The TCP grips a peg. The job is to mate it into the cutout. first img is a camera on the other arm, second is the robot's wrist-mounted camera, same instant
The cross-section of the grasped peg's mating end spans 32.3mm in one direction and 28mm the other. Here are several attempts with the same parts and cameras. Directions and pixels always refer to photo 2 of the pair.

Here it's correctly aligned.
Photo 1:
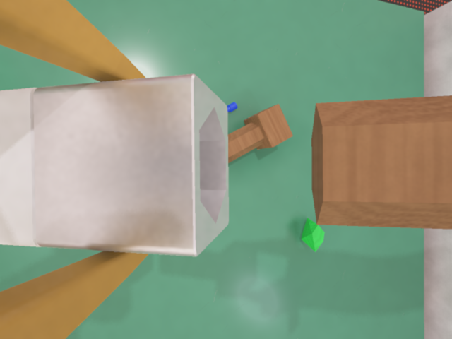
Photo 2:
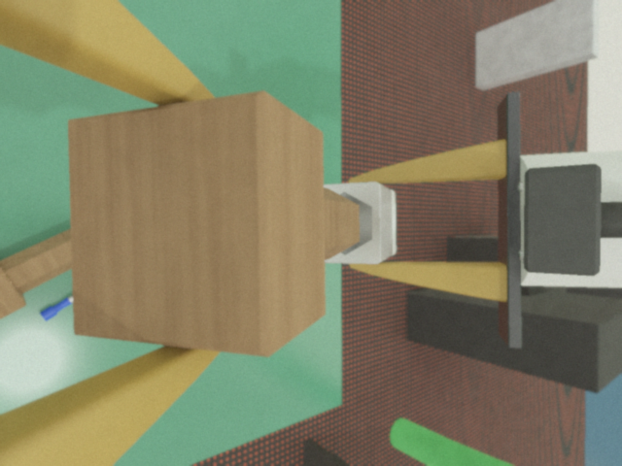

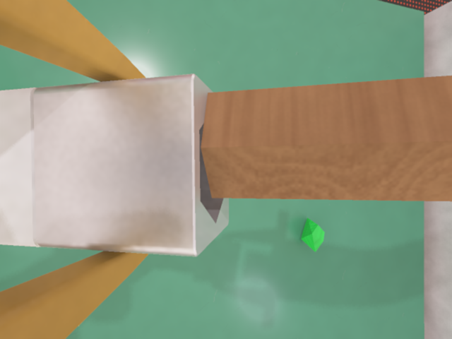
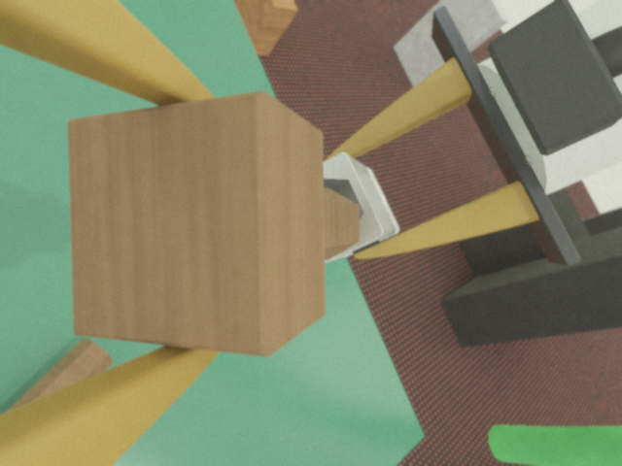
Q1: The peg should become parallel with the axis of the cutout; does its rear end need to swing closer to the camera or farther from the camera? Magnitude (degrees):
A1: 0°
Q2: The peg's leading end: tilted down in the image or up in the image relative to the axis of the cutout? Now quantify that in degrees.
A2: 0°
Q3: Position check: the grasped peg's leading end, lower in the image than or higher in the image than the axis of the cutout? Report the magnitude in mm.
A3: Lower, 6 mm
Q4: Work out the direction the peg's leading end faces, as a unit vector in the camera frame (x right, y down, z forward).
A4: [0.34, -0.02, 0.94]

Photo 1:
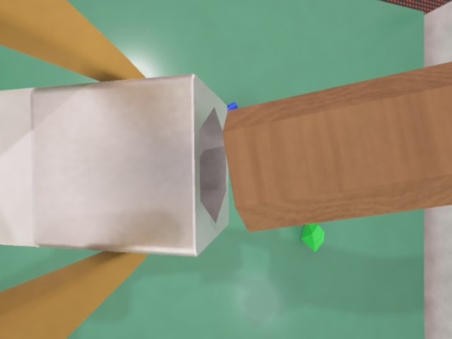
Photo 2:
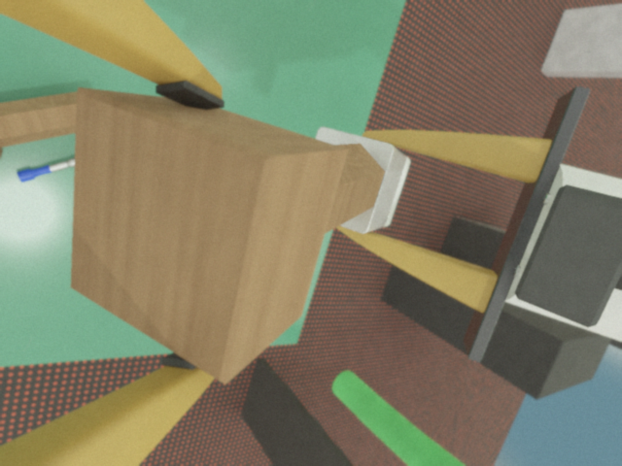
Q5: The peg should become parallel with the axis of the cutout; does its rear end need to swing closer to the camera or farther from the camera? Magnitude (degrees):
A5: Closer, 3°
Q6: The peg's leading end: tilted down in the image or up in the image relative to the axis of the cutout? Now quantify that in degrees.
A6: Up, 9°
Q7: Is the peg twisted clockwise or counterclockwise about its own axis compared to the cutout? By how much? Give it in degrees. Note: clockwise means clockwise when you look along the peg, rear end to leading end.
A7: Clockwise, 2°
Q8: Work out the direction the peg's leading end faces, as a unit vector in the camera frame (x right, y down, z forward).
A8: [0.44, -0.22, 0.87]

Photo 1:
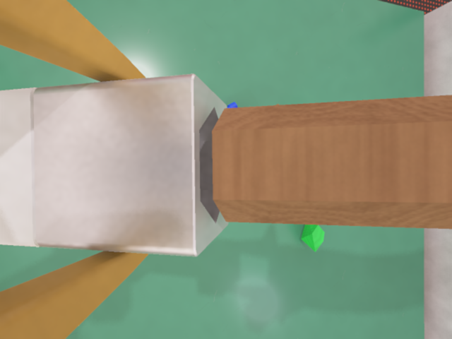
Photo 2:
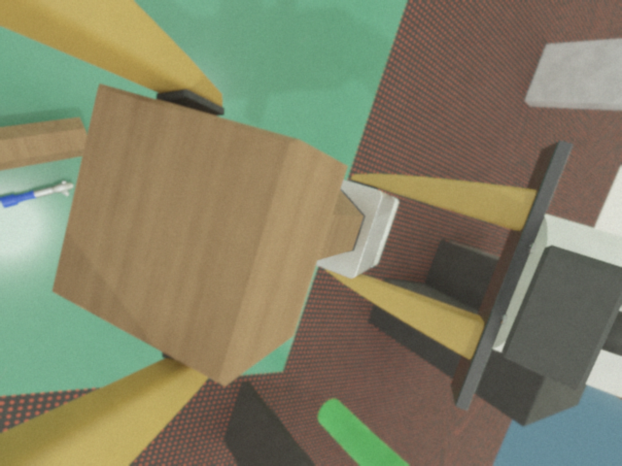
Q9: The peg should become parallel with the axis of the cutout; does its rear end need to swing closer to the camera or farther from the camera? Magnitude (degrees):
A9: 0°
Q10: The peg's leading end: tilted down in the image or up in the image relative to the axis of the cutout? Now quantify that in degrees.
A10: 0°
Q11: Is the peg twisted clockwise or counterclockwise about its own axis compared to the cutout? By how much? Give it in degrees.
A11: 0°
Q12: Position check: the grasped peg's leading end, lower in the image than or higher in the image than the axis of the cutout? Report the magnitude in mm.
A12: 0 mm
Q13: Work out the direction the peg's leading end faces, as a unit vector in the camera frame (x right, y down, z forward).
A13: [0.34, -0.02, 0.94]

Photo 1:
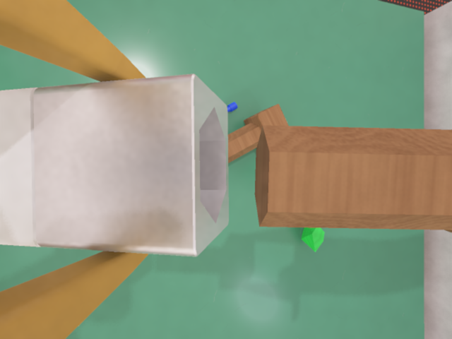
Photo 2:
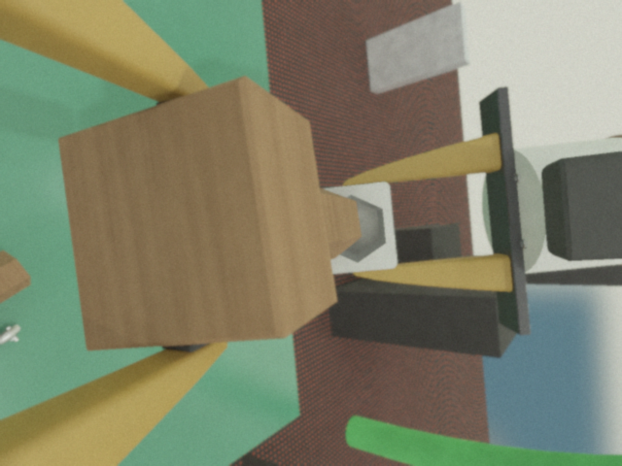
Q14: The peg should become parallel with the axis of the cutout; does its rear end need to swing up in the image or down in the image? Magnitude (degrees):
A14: 0°
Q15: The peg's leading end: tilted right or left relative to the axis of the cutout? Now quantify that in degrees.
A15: Right, 14°
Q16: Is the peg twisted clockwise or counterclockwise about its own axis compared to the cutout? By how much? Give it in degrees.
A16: Counterclockwise, 3°
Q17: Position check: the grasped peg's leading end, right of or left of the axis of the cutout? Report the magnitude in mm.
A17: Left, 11 mm
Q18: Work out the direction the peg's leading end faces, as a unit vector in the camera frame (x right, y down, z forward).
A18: [0.34, -0.02, 0.94]
